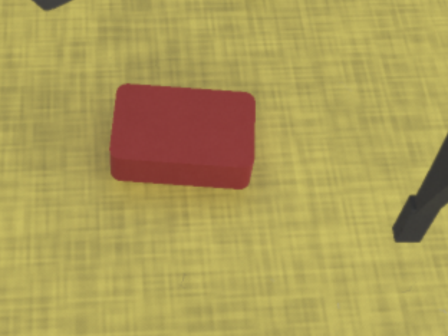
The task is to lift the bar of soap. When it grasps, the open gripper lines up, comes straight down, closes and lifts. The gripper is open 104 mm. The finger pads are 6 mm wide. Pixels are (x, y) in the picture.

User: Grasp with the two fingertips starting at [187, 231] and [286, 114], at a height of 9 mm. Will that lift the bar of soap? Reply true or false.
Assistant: false
